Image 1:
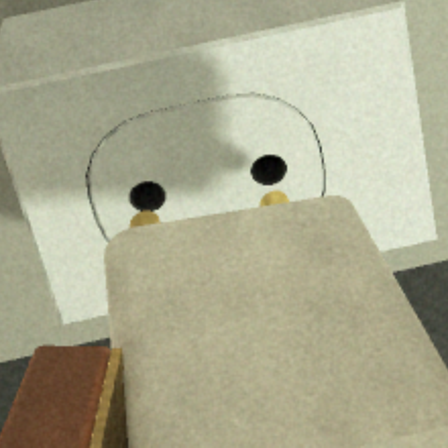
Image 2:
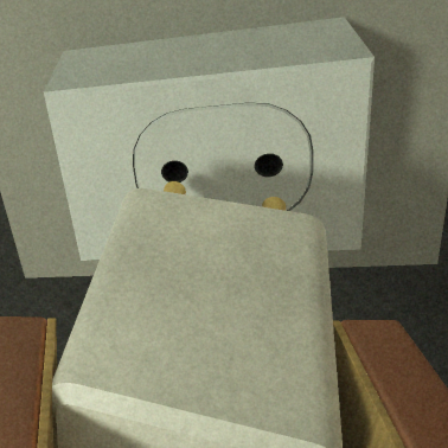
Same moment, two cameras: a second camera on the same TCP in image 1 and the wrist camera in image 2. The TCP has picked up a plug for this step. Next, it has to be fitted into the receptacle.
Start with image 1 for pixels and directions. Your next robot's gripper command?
Swing the plug's back end 8° to the left, pivoting on its tip. Turn it 10° anticlockwise, as seen from its back end. Shift the plug 0.001 m away from the viewer. Then slide it straight in.
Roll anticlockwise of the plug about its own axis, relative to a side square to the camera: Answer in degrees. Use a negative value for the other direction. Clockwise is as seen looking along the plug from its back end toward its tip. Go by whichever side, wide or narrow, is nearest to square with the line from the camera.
-14
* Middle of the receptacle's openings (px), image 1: (208, 183)
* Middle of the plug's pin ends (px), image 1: (209, 211)
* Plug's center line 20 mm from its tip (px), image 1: (239, 298)
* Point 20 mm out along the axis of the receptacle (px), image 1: (216, 268)
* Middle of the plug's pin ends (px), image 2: (223, 196)
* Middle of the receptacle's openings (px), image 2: (220, 168)
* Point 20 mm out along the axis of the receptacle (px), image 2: (226, 226)
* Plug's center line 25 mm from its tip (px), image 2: (209, 284)
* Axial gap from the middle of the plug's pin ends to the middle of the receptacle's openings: 0.009 m
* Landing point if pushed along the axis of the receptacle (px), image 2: (221, 173)
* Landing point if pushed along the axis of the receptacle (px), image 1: (206, 177)
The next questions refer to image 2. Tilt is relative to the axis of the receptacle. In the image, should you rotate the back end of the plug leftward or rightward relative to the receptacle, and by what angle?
Rightward, 8°
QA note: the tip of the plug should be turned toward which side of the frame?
Left
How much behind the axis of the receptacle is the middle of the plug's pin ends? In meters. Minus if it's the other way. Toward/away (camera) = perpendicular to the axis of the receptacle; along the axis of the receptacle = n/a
0.001
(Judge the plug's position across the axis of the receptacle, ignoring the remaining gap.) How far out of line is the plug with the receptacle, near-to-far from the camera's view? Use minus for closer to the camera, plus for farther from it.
+1 mm
